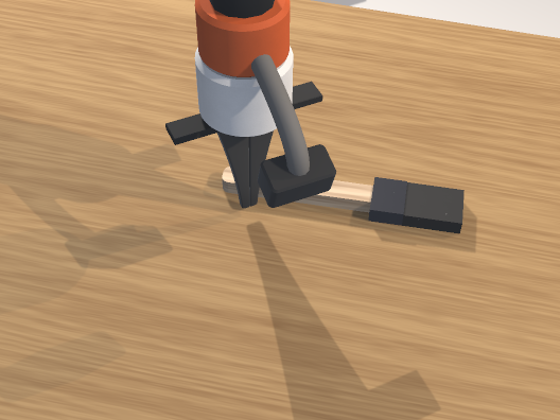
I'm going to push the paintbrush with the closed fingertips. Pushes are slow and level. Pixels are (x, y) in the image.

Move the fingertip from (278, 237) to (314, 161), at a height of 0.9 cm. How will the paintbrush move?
It slides, and turns clockwise by about 25° (seen from above).
